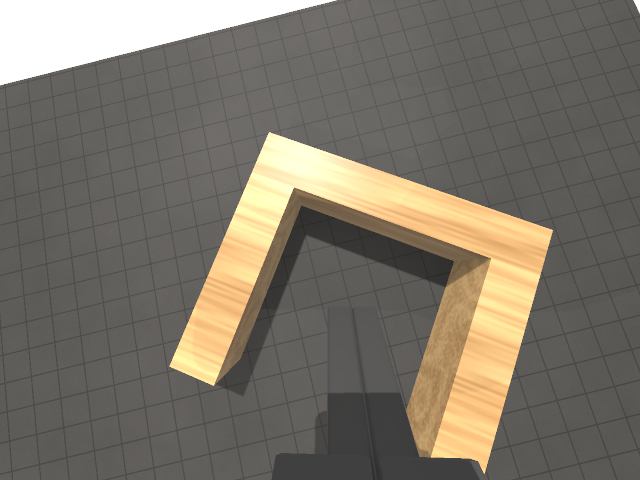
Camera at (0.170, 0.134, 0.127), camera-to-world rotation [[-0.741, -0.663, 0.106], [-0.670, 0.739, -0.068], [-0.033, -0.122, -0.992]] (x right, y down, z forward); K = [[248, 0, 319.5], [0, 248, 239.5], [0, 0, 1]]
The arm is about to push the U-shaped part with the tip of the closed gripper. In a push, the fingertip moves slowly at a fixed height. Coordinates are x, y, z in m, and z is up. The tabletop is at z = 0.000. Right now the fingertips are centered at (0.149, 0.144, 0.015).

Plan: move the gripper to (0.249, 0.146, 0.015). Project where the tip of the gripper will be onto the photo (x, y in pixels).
(190, 178)

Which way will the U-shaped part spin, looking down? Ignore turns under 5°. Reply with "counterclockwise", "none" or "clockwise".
clockwise
